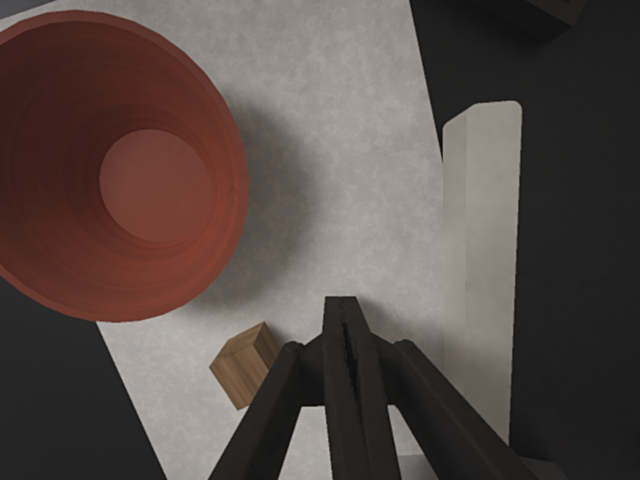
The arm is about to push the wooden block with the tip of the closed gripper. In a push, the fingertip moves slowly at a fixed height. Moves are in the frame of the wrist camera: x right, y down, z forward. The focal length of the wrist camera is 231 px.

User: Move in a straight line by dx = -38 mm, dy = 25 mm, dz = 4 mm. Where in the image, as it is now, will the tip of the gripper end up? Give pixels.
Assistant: (272, 357)

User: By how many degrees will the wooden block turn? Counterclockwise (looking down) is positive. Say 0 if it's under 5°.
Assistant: -28
